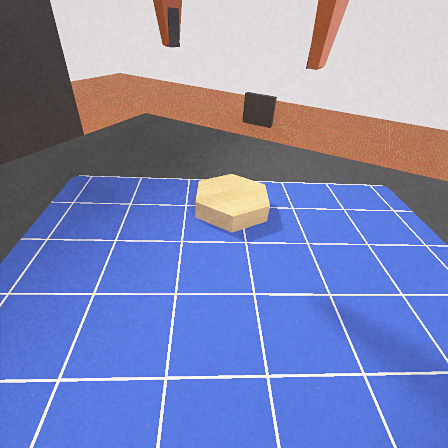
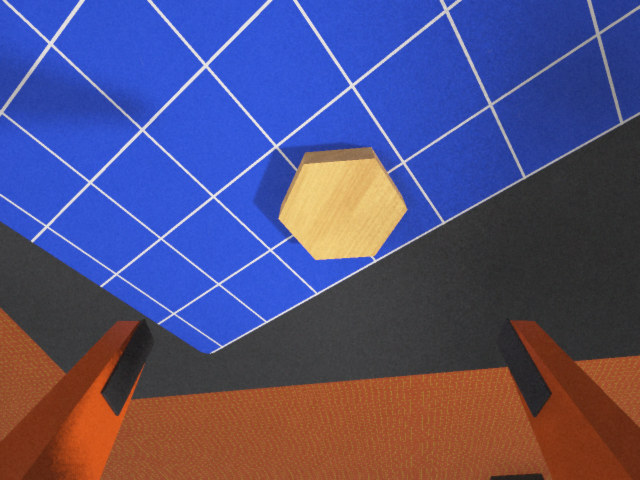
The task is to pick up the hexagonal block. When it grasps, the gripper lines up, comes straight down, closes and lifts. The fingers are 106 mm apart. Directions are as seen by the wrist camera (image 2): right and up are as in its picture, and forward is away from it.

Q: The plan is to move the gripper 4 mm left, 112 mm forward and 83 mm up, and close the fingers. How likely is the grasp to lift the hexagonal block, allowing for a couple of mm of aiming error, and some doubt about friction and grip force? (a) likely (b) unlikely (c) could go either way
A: b

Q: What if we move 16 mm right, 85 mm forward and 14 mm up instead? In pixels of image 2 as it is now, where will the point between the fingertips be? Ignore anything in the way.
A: [350, 264]

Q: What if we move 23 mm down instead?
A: [324, 405]

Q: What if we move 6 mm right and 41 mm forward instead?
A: [337, 304]

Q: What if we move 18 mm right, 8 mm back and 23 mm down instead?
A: [389, 418]

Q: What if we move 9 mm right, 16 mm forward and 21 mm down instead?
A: [350, 377]

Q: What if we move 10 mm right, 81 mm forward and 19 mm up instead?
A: [340, 256]

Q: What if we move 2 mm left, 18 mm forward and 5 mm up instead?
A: [318, 301]

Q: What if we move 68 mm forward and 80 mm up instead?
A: [322, 135]
